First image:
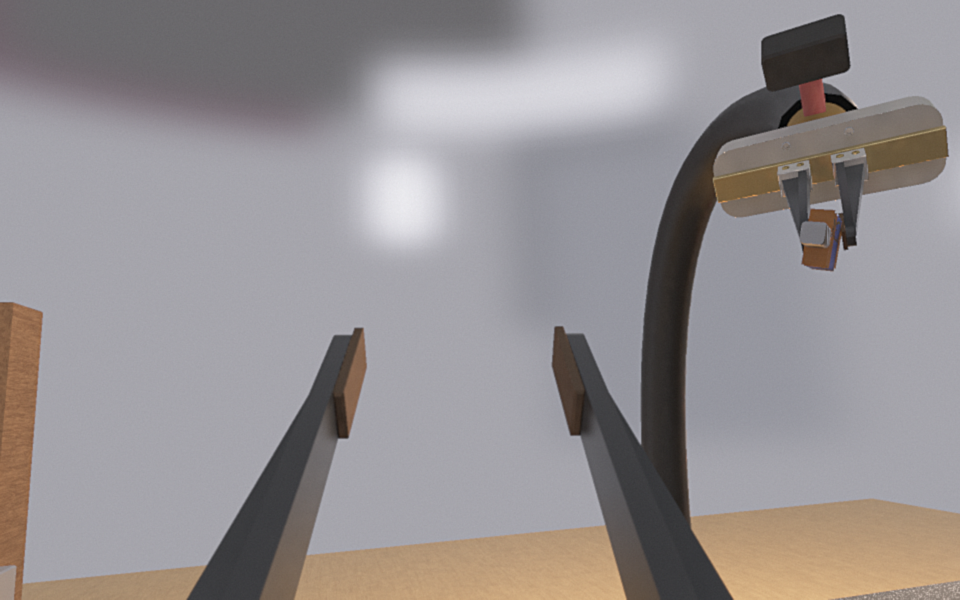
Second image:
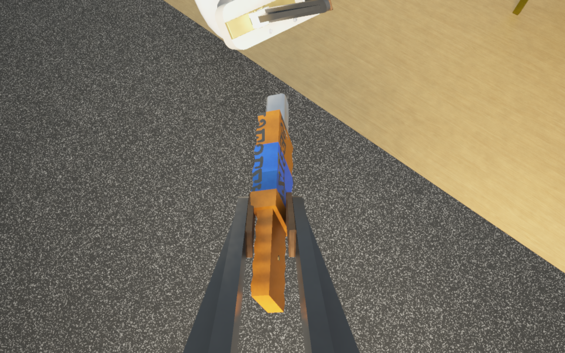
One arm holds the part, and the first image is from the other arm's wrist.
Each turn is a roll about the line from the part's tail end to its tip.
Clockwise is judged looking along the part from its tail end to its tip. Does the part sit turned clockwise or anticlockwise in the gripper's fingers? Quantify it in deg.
Anticlockwise, 16°
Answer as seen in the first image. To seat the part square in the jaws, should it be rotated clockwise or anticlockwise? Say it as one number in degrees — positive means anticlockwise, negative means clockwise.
+16
